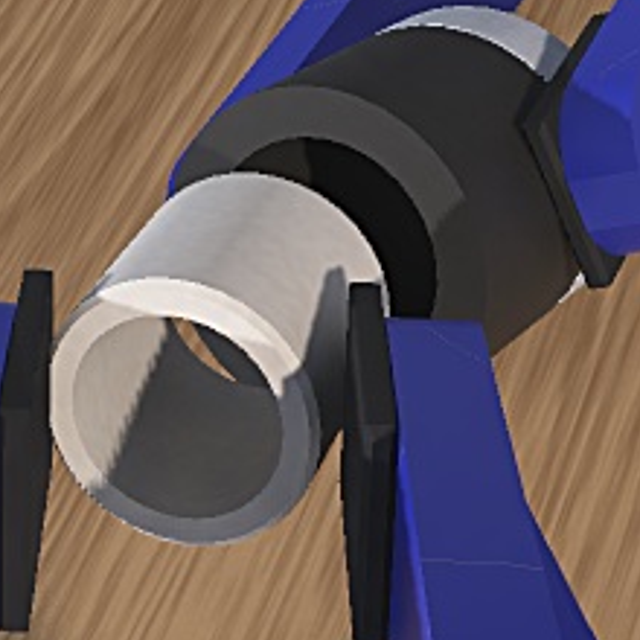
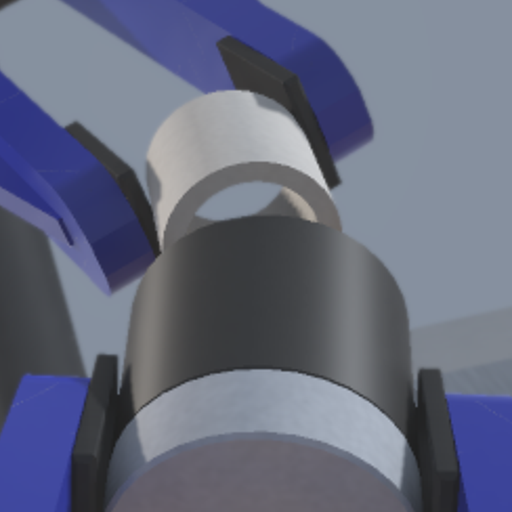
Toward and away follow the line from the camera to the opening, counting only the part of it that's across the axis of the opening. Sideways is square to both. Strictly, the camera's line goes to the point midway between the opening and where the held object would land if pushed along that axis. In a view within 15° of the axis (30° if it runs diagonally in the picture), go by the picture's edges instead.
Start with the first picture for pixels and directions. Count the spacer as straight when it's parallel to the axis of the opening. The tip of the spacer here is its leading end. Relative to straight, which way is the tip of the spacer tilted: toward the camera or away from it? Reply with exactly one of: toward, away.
away
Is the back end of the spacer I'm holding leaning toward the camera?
Yes.
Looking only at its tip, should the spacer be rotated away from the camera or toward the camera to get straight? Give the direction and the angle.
Toward the camera, 6.9°
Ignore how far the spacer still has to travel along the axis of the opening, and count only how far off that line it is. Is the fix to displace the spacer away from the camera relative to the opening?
Yes
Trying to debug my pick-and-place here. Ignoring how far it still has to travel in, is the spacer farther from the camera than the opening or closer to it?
Closer
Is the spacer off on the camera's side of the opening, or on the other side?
the camera's side
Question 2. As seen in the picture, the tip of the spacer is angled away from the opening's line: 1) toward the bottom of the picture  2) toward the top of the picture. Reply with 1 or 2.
2
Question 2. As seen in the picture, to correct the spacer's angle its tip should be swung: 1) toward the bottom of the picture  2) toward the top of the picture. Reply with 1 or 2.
1
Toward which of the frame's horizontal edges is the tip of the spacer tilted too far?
Toward the top edge
